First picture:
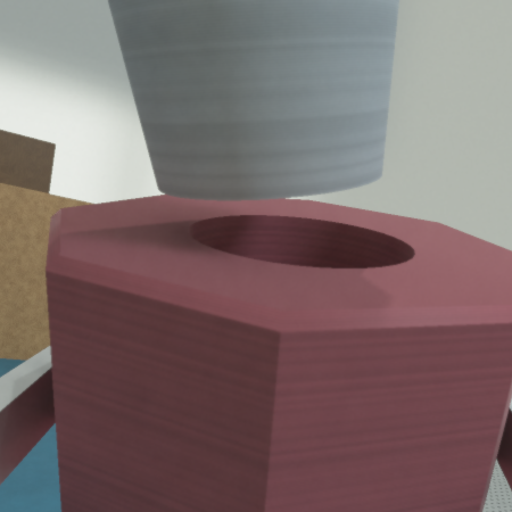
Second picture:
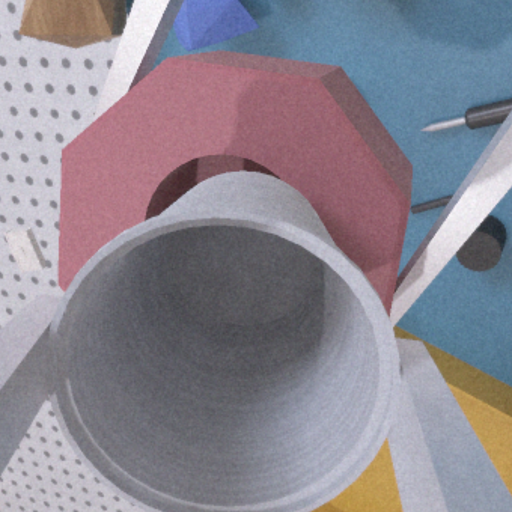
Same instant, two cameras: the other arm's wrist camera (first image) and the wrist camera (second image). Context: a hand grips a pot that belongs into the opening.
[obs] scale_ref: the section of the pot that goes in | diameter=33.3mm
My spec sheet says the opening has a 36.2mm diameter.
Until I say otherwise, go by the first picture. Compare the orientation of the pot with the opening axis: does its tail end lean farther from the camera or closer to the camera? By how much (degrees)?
2.4° closer
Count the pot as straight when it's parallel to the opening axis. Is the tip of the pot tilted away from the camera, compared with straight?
Yes
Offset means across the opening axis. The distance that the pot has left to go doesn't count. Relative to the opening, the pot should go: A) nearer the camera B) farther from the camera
B
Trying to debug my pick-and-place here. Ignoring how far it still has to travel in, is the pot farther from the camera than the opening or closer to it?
Closer
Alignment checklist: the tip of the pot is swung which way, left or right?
right
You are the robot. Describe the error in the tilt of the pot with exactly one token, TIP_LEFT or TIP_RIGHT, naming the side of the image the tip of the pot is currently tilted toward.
TIP_RIGHT
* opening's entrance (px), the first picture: (302, 237)
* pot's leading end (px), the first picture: (271, 178)
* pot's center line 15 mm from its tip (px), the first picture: (262, 68)
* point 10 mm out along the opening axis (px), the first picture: (309, 173)
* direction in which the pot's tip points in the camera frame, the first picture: [0.05, 0.91, 0.41]
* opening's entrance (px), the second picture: (224, 238)
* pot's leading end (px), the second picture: (244, 252)
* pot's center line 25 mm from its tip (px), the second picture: (236, 297)
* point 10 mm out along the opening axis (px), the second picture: (212, 251)
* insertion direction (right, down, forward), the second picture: [0.20, -0.31, 0.93]
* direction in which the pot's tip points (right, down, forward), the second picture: [0.04, -0.35, 0.94]
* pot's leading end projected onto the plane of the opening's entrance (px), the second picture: (253, 240)
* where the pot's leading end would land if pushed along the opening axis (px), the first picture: (266, 237)
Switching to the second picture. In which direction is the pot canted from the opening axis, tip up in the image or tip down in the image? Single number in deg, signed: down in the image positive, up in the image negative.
-1.8
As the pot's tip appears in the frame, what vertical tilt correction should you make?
Tip tilted down
